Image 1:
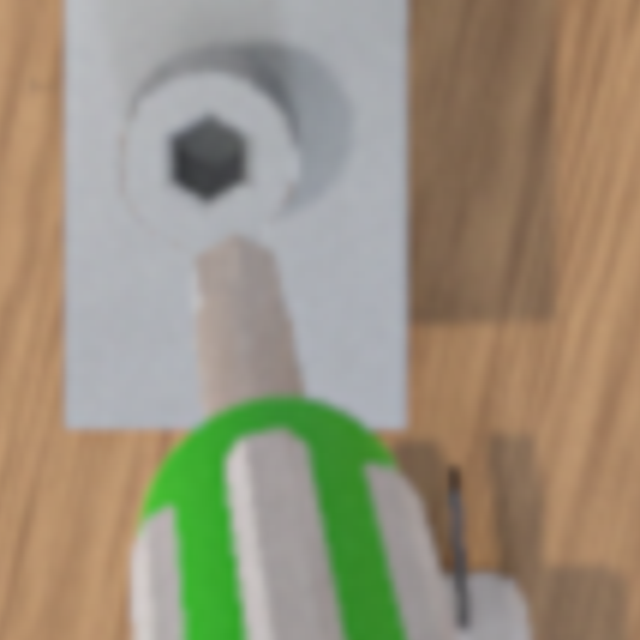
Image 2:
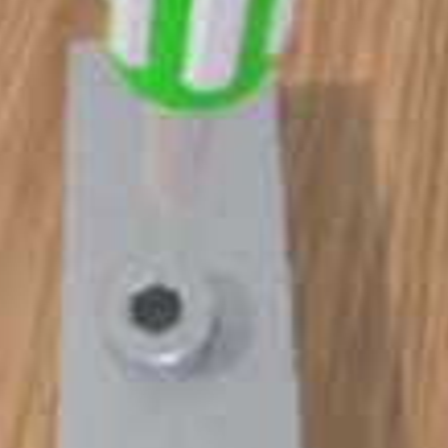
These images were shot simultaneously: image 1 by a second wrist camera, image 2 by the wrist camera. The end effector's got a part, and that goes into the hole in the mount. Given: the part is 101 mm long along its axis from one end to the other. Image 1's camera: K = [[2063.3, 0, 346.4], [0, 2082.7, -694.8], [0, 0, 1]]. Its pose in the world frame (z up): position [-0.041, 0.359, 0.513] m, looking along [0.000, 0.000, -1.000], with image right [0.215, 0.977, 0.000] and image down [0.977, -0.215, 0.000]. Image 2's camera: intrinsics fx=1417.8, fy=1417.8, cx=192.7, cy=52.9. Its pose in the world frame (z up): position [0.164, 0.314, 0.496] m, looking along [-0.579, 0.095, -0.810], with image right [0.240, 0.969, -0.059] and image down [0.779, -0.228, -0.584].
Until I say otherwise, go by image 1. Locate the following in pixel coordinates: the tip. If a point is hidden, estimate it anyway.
(234, 275)

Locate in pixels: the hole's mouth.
(207, 163)

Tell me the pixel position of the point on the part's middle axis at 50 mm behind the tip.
(285, 595)

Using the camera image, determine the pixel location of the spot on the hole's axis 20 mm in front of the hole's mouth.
(194, 240)

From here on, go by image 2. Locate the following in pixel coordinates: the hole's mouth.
(156, 305)

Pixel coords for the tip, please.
(171, 193)

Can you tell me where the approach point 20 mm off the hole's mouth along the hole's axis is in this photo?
(146, 251)

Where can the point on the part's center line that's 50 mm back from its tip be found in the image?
(195, 4)

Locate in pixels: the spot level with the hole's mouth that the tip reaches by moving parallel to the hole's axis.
(184, 289)

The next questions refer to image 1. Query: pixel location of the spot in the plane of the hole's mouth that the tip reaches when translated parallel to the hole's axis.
(250, 140)

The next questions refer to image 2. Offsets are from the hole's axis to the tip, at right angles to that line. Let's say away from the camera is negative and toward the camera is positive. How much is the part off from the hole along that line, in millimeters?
-2 mm

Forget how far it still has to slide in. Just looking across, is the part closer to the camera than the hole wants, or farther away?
farther away

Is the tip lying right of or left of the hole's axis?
right

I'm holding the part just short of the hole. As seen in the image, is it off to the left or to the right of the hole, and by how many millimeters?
To the right, 5 mm

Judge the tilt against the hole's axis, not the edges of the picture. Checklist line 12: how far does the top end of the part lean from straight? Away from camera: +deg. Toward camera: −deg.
-3°

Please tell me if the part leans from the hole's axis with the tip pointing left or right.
left

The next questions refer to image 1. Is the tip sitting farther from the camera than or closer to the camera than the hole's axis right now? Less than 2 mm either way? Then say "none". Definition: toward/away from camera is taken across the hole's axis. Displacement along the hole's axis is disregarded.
closer

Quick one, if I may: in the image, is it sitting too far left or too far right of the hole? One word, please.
right

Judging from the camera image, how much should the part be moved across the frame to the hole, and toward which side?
5 mm toward the left
